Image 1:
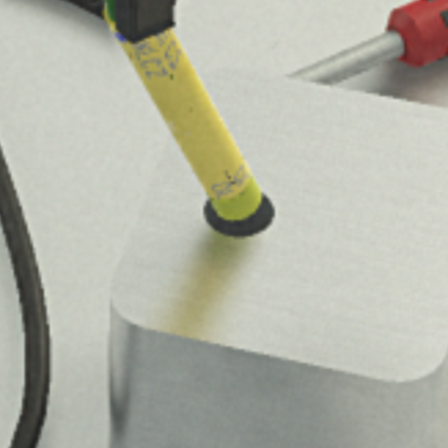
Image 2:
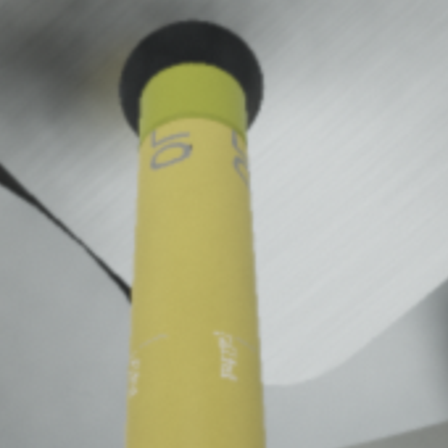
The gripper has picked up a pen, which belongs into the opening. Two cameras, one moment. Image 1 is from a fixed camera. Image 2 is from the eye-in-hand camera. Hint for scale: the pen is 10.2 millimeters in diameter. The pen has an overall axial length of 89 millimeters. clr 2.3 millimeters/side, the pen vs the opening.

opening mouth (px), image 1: x=238, y=211
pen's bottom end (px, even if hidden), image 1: x=239, y=202
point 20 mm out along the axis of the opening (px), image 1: x=242, y=143
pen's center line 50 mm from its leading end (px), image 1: x=160, y=62
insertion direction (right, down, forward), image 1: [0.04, 0.67, 0.74]
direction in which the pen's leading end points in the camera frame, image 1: [0.38, 0.52, 0.77]
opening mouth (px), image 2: x=191, y=90
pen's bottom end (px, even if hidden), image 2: x=193, y=98
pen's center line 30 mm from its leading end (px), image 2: x=194, y=343
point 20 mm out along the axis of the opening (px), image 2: x=207, y=165
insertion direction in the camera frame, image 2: [-0.05, -0.24, 0.97]
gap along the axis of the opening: 2.7 mm
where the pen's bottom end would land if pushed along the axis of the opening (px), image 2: x=191, y=89
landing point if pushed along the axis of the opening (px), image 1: x=239, y=211

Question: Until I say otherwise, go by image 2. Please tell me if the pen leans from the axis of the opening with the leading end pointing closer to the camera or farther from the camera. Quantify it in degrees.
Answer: closer, 20.5°

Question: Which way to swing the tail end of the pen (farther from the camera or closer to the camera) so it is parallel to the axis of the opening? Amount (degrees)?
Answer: closer, 20.5°

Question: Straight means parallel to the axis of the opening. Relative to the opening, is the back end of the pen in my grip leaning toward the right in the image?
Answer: No

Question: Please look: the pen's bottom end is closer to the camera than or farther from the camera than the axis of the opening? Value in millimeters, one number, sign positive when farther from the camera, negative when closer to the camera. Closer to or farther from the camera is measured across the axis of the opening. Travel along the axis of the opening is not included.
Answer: -0.1

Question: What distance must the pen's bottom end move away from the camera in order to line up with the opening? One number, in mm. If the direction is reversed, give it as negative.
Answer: +0.1

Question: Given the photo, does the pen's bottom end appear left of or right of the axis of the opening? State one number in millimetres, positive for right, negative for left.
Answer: 0.0
